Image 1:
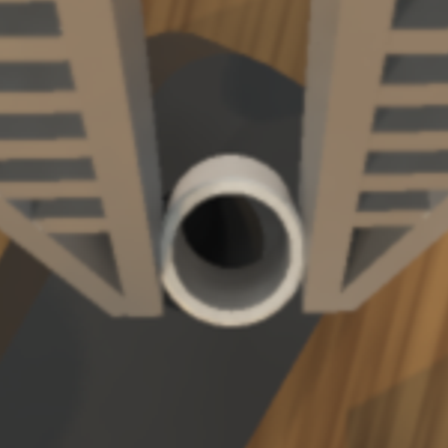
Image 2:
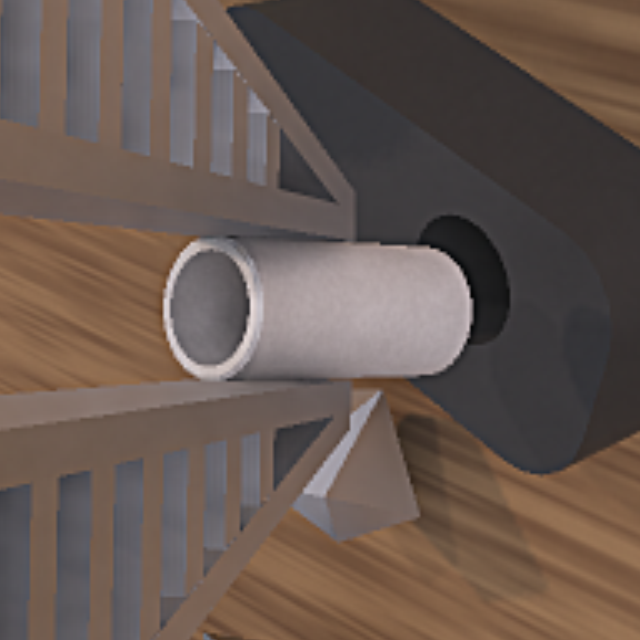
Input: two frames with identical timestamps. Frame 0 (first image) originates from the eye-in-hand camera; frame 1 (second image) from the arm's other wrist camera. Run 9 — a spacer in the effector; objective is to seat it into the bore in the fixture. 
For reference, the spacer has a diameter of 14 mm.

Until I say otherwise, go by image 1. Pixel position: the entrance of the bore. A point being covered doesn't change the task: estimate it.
[200, 248]

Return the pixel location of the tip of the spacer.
[231, 218]

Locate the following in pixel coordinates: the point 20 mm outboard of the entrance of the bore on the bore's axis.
[251, 291]

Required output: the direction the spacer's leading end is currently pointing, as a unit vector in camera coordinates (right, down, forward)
[-0.02, -0.10, 0.99]

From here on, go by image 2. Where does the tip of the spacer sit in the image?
[422, 311]

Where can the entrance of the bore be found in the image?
[461, 280]

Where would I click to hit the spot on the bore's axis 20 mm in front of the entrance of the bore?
[326, 328]

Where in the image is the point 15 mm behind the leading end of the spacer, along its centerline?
[322, 309]

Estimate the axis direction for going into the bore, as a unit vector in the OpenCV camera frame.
[0.66, -0.27, 0.70]

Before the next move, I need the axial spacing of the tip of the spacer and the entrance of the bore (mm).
12 mm

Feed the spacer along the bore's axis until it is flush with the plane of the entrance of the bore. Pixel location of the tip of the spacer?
[498, 283]

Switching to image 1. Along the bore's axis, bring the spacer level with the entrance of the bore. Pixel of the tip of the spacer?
[202, 197]

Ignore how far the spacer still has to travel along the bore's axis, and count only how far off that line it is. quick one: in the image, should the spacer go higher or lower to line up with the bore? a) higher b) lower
b

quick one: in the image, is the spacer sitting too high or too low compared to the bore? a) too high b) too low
a

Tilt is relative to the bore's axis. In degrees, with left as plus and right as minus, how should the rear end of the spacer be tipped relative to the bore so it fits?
-16.6°

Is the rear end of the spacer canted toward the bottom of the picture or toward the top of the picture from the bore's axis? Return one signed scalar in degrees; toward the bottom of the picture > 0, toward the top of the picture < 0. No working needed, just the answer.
-7.1

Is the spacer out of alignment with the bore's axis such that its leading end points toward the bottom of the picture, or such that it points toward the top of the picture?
down

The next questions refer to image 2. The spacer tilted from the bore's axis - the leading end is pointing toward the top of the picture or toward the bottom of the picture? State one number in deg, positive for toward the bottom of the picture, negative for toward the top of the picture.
14.3
